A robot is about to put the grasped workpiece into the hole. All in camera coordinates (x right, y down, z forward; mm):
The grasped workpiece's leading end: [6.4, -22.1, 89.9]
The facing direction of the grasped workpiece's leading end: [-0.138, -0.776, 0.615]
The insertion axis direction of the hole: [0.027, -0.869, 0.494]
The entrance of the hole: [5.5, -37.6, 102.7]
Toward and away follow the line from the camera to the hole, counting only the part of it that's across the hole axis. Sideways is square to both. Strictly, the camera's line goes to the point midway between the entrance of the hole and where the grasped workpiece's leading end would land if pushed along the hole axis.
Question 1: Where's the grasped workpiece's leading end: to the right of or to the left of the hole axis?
right

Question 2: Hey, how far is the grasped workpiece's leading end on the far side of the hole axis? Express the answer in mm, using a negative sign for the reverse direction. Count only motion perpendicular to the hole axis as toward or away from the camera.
-3.4

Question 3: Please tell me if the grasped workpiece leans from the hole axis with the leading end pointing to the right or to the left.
left

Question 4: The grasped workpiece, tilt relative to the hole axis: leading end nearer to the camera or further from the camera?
further
